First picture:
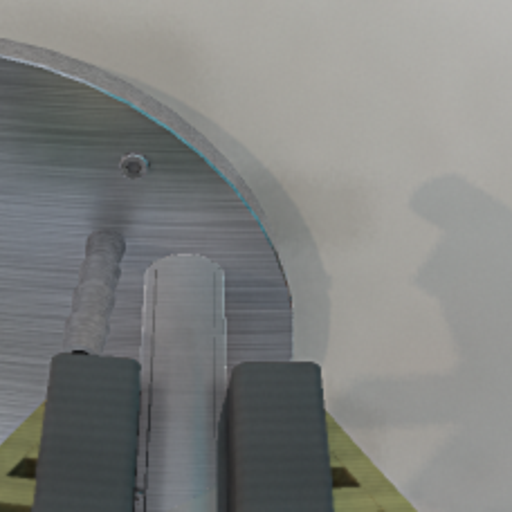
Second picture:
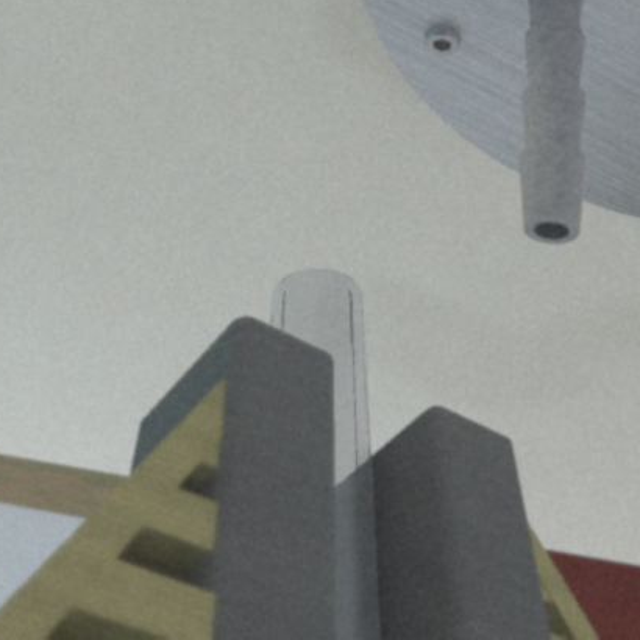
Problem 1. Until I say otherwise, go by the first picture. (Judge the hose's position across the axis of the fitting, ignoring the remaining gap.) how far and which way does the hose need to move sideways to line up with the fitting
10.2 mm left

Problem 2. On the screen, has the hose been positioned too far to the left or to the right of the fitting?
It has been positioned too far to the right.

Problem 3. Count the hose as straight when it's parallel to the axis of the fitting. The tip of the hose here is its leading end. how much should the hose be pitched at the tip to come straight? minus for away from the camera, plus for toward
-21.4°

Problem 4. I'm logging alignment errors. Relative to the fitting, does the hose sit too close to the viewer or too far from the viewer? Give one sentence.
It sits too close to the viewer.

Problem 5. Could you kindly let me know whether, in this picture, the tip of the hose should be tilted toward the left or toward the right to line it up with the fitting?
The tip should be tilted toward the right.
